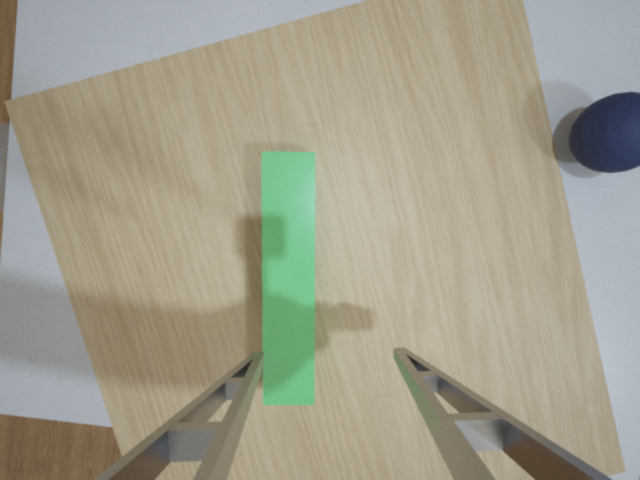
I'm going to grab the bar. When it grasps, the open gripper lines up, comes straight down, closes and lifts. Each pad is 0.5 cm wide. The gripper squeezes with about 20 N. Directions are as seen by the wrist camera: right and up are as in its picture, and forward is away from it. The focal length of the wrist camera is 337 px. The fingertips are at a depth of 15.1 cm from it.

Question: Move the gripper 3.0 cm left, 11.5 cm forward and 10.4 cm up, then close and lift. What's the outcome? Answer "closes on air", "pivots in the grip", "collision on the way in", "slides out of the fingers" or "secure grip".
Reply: secure grip
